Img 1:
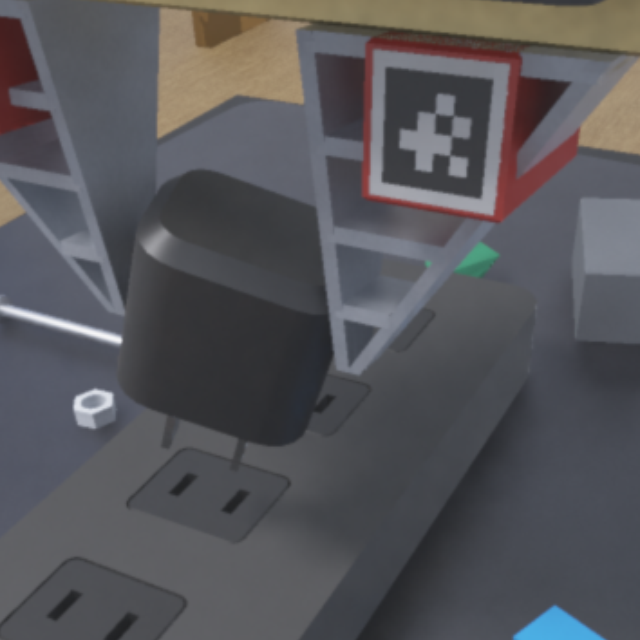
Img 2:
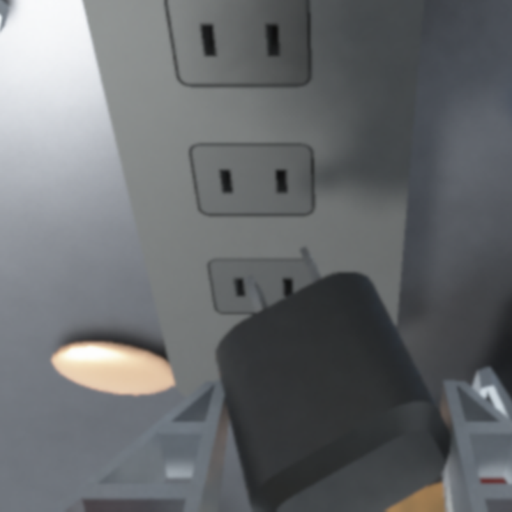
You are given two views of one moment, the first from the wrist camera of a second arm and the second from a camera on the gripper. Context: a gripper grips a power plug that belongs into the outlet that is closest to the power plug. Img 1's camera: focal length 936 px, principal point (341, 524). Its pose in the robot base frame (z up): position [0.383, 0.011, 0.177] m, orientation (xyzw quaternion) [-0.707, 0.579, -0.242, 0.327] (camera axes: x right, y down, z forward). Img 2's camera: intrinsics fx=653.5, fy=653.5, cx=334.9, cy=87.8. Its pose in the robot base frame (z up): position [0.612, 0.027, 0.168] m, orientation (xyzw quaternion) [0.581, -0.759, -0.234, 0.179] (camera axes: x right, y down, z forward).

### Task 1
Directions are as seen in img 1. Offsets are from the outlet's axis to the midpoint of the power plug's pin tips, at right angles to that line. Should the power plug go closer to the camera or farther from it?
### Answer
Farther

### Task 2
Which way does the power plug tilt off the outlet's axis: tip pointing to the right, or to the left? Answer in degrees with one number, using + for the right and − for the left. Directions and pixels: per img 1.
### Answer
-16

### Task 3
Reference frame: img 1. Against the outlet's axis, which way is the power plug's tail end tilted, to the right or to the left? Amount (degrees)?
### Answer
16° right

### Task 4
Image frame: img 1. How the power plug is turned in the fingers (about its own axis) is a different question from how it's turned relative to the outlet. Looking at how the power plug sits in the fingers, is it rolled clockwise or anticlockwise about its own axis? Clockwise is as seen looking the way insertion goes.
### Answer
Anticlockwise

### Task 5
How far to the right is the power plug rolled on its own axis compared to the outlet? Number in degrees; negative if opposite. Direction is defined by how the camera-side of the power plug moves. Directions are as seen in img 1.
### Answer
+19

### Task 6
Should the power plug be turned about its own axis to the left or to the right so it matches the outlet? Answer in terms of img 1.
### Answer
Left

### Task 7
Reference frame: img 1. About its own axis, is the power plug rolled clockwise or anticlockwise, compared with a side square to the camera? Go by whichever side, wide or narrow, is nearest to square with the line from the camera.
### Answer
Clockwise

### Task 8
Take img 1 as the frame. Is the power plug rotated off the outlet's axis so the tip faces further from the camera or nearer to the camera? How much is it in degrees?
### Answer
12° further

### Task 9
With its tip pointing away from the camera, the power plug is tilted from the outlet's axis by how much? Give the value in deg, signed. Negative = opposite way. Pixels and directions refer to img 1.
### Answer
+12
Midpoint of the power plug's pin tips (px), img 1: (203, 449)
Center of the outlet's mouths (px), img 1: (209, 492)
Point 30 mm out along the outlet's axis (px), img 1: (187, 366)
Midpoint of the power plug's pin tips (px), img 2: (280, 269)
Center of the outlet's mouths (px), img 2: (253, 181)
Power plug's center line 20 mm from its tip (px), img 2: (309, 346)
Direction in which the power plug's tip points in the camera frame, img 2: [-0.34, -0.51, 0.79]
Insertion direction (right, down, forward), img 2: [0.00, -0.56, 0.83]
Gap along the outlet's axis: 18.9 mm
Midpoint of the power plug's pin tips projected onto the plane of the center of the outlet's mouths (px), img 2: (285, 206)
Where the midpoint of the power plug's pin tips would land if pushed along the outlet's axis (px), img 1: (216, 526)

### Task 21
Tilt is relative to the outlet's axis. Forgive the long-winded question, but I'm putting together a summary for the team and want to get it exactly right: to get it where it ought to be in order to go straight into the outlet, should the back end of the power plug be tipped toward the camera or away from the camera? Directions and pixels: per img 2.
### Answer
Away
